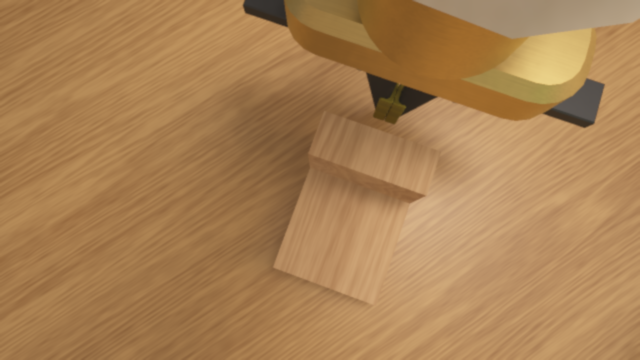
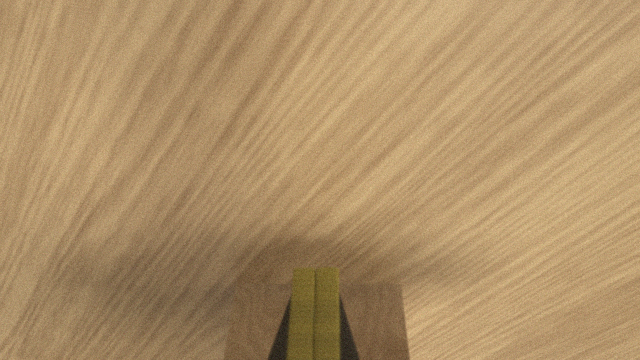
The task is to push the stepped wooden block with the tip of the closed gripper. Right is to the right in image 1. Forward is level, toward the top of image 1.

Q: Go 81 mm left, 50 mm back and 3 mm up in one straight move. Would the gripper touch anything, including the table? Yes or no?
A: Yes
